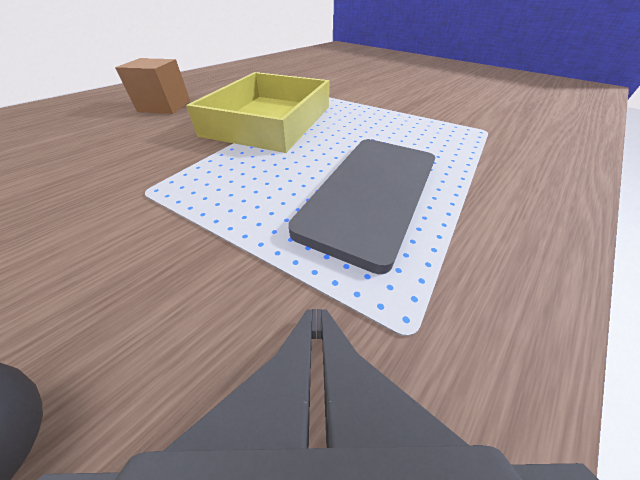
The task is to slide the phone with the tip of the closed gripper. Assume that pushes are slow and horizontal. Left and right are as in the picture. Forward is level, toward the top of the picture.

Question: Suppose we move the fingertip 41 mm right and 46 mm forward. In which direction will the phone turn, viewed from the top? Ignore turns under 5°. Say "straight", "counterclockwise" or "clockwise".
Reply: counterclockwise

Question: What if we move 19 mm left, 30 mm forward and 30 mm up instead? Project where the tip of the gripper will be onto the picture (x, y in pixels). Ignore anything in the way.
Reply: (280, 231)

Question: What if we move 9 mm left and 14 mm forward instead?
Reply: (300, 289)

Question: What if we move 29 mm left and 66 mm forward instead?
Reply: (275, 224)

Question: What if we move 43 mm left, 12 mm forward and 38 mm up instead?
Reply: (219, 246)
